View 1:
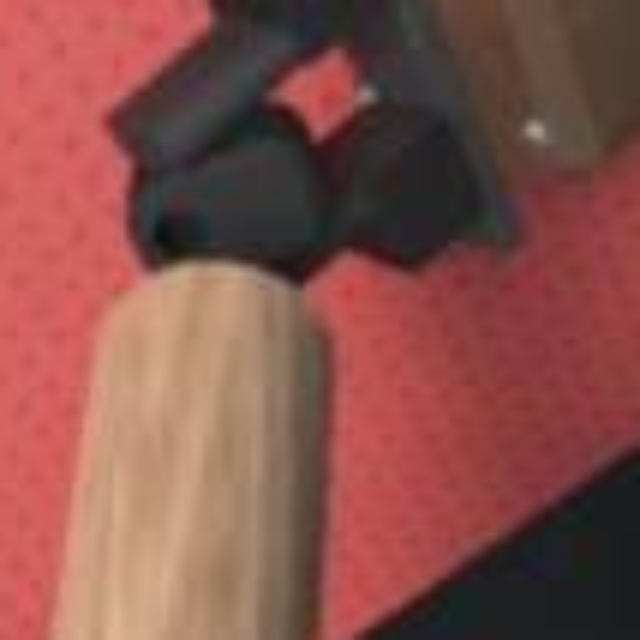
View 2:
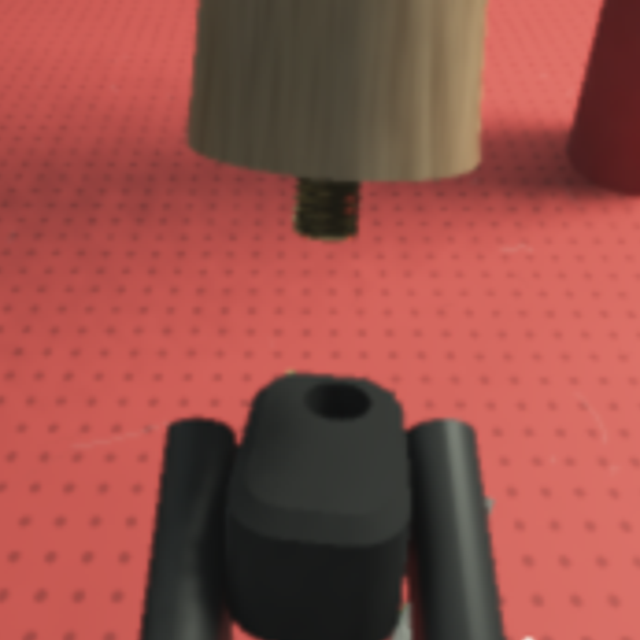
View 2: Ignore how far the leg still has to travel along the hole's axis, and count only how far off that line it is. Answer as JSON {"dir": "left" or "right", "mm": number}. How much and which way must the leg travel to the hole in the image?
{"dir": "right", "mm": 3}

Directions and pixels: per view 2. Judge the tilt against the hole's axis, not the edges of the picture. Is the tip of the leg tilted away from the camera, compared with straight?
No

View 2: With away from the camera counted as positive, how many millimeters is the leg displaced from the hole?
-5 mm

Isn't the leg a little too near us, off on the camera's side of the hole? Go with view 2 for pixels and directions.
Yes

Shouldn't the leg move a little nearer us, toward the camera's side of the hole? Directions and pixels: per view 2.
No
